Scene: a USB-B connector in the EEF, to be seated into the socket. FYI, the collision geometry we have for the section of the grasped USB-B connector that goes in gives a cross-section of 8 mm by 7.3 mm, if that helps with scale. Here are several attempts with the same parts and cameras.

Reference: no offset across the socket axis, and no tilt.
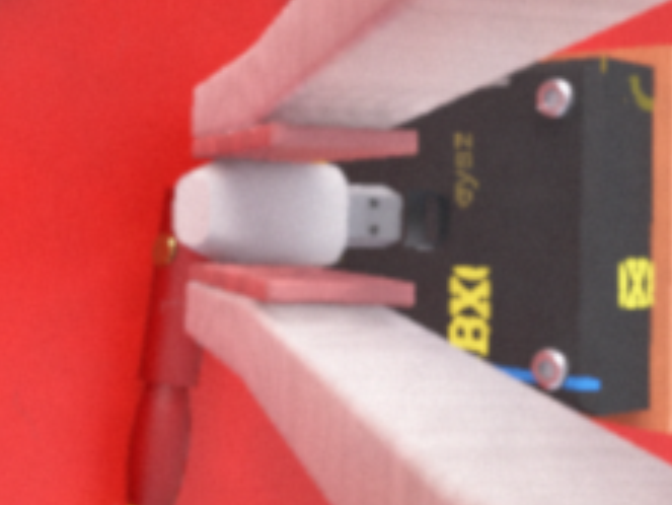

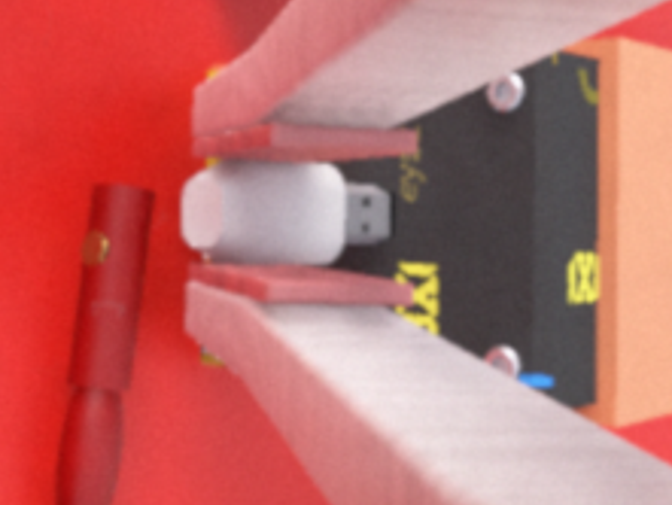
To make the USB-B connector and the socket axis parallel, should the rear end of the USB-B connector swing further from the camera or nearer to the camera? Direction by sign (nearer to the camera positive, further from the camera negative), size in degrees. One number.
0

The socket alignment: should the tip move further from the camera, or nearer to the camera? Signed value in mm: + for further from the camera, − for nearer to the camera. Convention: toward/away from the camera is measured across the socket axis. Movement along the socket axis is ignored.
0

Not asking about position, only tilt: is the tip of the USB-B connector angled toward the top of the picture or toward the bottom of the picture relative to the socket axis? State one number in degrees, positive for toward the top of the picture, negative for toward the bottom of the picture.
0

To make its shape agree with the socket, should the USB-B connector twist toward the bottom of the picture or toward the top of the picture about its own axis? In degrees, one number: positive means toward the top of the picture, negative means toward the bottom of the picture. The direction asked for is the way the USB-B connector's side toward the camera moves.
0

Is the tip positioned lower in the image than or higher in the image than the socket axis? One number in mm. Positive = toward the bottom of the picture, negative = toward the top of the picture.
0
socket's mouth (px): (372, 214)
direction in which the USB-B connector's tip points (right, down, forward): [0.69, 0.06, 0.72]
